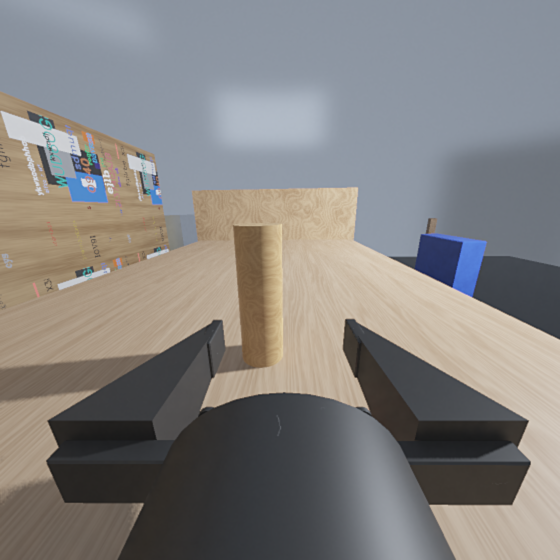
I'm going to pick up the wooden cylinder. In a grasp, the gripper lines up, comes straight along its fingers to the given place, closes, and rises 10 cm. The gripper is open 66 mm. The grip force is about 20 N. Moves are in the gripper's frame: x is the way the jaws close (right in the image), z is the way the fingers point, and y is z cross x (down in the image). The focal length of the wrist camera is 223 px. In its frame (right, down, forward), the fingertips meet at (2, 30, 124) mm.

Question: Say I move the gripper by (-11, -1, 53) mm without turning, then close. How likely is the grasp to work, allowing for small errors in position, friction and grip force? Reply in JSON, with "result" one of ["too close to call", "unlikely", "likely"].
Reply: {"result": "too close to call"}

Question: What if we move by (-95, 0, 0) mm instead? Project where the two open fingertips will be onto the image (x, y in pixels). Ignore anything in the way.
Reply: (56, 335) and (172, 335)

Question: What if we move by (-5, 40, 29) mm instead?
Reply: (232, 361) and (322, 361)

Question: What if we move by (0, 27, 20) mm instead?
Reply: (235, 354) and (332, 353)

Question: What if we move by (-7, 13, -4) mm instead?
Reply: (212, 359) and (330, 359)
